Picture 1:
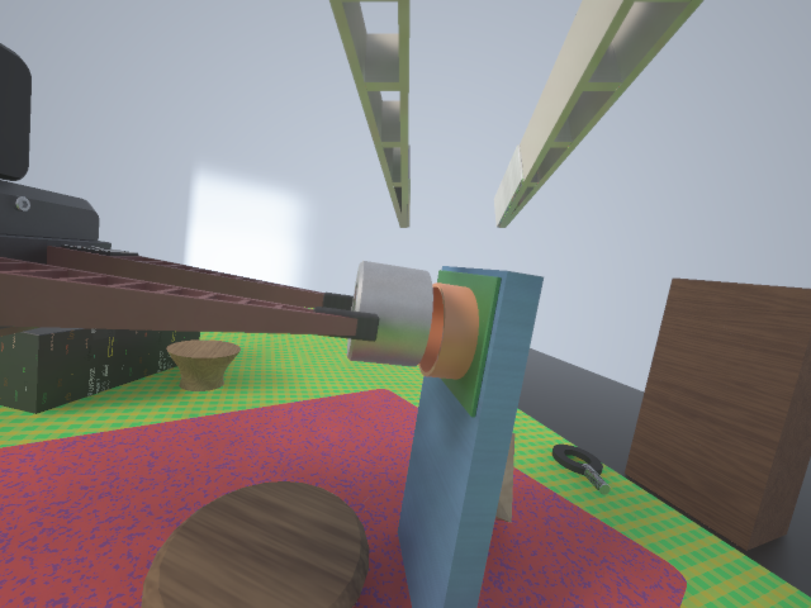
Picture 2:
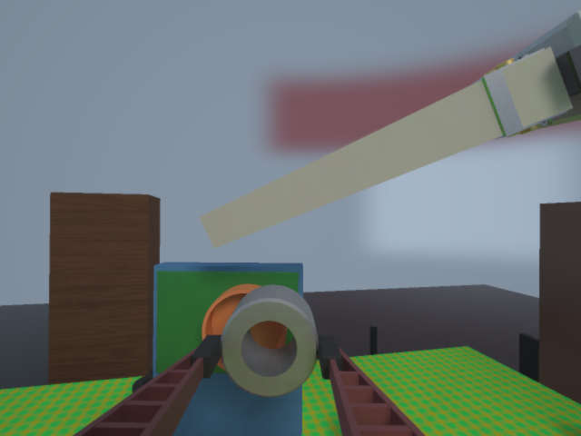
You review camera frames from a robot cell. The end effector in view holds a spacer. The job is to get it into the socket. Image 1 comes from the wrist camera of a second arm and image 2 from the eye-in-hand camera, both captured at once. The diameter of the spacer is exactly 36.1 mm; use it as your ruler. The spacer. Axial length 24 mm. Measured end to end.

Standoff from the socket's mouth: 9 mm
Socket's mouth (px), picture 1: [429, 328]
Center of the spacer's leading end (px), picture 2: [273, 326]
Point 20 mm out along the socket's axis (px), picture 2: [237, 349]
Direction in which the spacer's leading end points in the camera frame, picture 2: [0.00, 0.00, 1.00]
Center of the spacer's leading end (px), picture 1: [418, 318]
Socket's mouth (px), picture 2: [244, 332]
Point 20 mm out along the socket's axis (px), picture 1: [382, 323]

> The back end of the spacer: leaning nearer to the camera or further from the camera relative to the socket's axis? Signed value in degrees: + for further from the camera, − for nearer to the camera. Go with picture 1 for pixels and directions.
0

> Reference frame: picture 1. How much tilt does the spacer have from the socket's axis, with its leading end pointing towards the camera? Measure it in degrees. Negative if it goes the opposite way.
0

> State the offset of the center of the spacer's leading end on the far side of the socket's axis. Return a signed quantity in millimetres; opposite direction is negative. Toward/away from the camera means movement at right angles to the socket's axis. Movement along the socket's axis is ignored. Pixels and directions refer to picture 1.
-15

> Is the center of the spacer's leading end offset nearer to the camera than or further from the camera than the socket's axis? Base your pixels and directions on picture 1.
Nearer
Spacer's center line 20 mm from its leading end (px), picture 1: [365, 311]
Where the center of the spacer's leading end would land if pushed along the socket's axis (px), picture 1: [440, 321]
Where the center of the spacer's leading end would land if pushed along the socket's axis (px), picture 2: [274, 319]
